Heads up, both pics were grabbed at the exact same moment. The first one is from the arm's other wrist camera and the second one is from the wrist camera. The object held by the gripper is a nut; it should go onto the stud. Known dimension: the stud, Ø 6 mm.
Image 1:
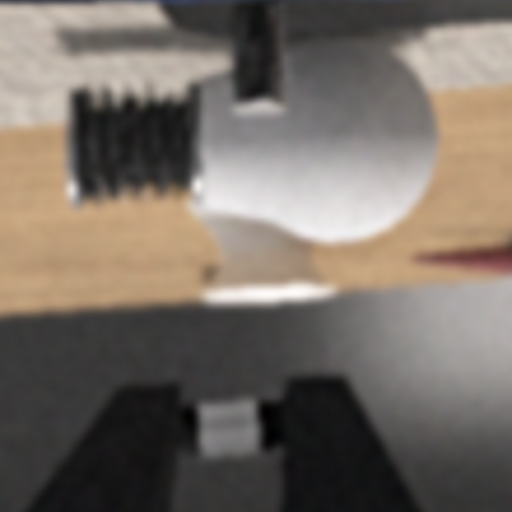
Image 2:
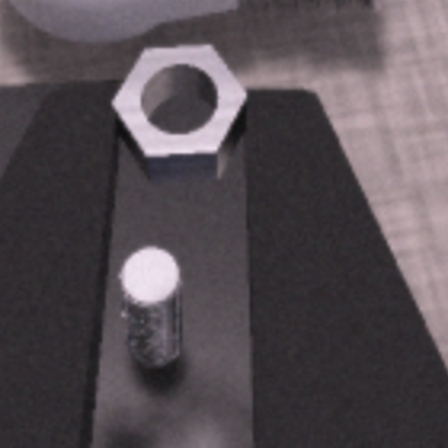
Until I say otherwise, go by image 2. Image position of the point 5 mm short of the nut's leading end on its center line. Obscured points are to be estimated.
(179, 99)

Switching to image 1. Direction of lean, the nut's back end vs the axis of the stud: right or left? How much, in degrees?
right, 2 degrees

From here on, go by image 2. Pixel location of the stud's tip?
(150, 275)

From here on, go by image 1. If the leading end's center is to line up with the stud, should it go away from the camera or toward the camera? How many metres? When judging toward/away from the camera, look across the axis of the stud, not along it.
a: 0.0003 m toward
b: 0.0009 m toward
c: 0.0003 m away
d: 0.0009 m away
d

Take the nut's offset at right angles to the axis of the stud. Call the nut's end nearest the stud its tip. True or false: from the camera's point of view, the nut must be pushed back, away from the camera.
True

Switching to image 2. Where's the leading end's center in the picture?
(183, 129)

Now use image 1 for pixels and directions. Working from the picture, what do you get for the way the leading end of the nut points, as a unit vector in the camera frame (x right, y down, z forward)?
[-0.09, -0.96, 0.27]

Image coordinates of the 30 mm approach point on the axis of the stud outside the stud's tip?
(270, 403)

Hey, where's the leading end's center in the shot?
(232, 401)

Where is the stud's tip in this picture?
(259, 109)

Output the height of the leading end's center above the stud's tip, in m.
0.0296 m

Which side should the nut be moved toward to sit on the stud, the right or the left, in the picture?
right

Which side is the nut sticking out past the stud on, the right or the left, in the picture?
left

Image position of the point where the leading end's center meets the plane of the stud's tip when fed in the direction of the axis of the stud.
(223, 109)

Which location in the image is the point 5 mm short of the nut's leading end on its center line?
(236, 453)

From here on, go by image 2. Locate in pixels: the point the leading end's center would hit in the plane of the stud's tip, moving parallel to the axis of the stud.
(187, 285)

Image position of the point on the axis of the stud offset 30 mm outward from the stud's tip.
(139, 115)
